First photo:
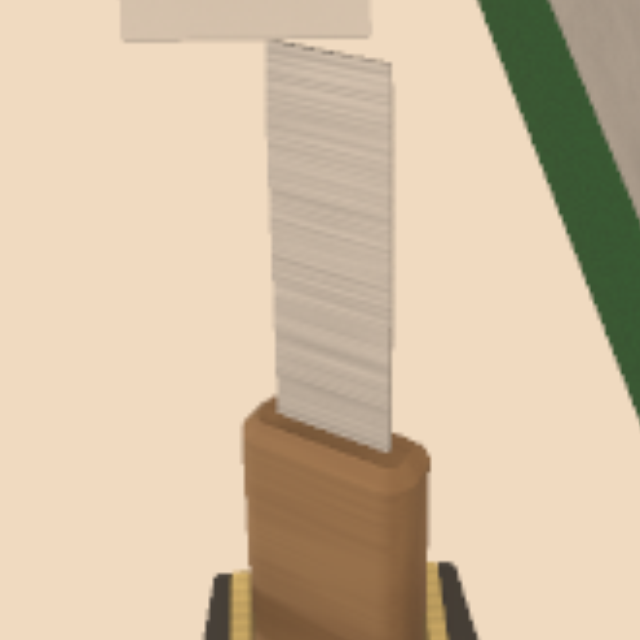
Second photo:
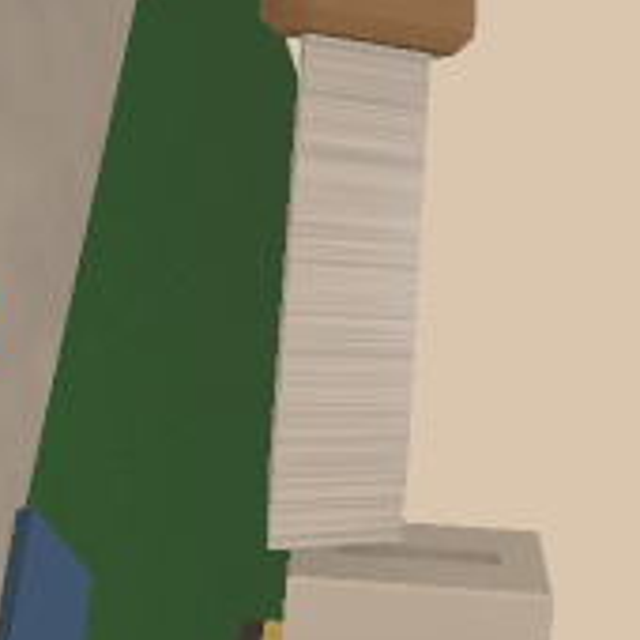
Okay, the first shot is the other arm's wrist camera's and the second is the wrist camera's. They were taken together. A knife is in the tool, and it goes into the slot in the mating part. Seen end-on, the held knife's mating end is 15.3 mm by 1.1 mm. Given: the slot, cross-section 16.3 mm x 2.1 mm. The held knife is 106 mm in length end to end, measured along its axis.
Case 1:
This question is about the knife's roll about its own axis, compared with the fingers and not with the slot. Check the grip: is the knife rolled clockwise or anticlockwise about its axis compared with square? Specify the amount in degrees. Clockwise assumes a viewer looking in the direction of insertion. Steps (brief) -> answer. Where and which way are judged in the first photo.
Across its leading end, its midline runs from (267, 39) to (390, 64)
Square in the fingers, that would run from (257, 53) to (397, 49)
So it's rolled about 31° anticlockwise
Answer: 31° anticlockwise
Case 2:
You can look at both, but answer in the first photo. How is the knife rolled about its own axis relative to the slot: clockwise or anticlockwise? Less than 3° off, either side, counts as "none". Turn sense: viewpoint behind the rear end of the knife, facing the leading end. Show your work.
Across its leading end, its midline runs from (267, 39) to (390, 64)
Matched to the slot, that would run from (257, 53) to (397, 49)
So it's rolled about 30° anticlockwise
Answer: Anticlockwise
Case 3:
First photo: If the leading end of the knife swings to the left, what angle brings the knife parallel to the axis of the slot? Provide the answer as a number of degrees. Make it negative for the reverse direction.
-1
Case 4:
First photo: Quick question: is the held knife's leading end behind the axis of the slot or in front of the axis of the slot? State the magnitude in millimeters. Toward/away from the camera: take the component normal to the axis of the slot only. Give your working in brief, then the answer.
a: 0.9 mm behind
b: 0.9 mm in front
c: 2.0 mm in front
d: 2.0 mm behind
The first photo: leading end at (327, 51), slot at (247, 38)
The second photo: leading end at (335, 545), slot at (419, 552)
Let g be the gap along the axis, d the offset away from the first photo's camera, and s the offset to the right in the first photo
s ≈ 8.4 mm
In the first photo it looks 1.5 mm out along the axis: 1.0 g - 0.04 d = 1.5
In the second photo it looks -0.2 mm out along the axis: 0.85 g + 0.53 d - 0.04 s = -0.2
Solving: g = 1.4 mm, d = -2.0 mm
Answer: c
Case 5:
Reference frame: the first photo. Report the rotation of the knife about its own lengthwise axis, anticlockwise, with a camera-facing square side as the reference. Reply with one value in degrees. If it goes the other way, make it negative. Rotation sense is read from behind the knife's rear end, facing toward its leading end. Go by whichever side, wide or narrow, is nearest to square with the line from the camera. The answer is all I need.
+29
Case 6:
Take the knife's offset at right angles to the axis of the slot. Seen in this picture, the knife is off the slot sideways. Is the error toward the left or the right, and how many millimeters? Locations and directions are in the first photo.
Toward the right, 8.4 mm
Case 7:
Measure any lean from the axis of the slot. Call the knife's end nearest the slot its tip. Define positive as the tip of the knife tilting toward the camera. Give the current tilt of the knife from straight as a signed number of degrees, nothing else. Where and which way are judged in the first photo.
20
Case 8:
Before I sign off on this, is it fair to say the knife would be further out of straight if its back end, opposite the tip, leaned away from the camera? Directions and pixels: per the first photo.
Yes
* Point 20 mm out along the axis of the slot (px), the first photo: (251, 223)
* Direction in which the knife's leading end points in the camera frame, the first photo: [-0.04, -0.89, -0.44]
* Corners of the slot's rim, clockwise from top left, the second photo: (338, 541), (499, 552), (501, 564), (337, 553)
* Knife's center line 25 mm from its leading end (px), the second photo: (352, 286)
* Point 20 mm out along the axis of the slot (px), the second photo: (435, 365)
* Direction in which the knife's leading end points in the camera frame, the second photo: [-0.06, 0.98, -0.18]
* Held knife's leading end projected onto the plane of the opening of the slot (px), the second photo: (334, 558)
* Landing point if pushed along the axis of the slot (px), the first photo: (327, 37)
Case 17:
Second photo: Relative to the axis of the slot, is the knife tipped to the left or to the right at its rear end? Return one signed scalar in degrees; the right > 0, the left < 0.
-1
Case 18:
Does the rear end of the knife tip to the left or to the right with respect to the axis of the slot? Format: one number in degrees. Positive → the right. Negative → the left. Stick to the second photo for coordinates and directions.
-1
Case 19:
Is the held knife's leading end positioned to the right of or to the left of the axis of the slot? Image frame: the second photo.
Left
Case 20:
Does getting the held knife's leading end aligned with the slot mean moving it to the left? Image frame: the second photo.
No
